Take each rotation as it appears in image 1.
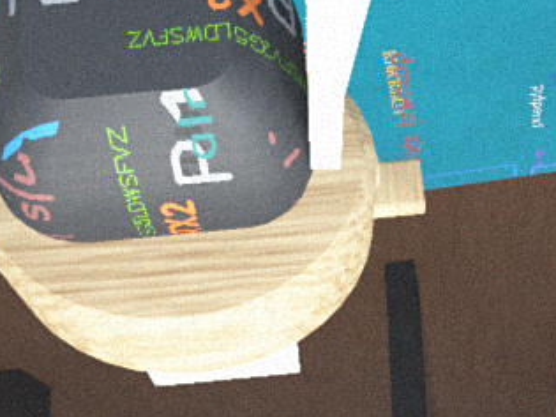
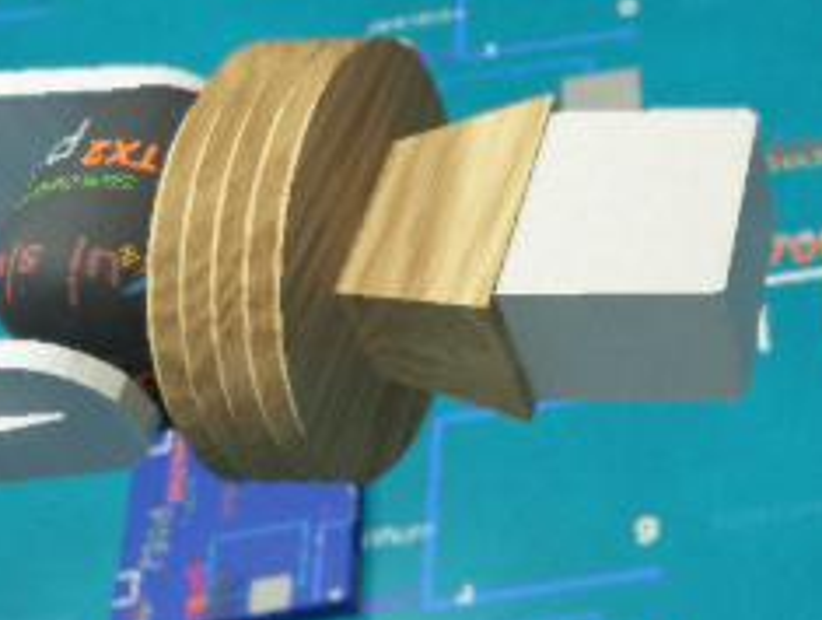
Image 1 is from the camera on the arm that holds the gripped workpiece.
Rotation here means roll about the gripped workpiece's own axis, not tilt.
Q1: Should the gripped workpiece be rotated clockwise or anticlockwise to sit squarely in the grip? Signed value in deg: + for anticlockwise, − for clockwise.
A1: -5
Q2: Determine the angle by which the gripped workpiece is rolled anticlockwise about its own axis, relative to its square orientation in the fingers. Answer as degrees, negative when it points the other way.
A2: 5
